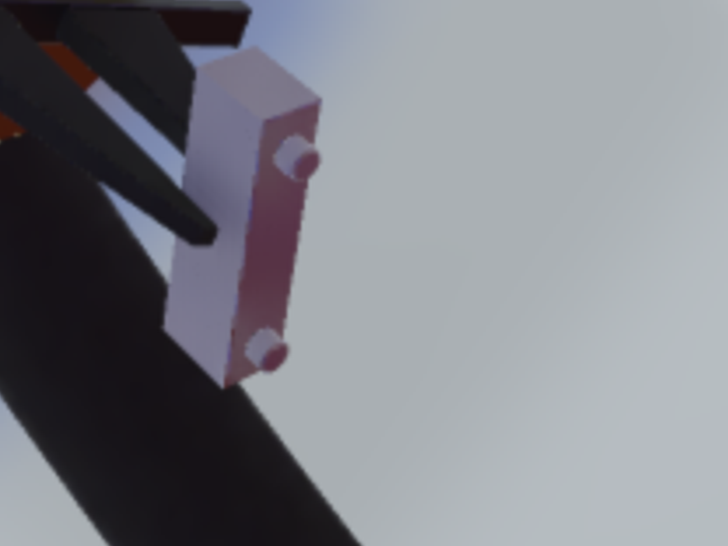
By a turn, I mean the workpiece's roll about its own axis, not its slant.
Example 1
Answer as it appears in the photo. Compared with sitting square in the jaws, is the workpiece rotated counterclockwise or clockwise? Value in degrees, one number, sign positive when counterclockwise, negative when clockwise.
17
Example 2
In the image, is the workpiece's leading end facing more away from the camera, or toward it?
Toward
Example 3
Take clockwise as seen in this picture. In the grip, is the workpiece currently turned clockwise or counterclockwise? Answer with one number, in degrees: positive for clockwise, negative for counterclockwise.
-17
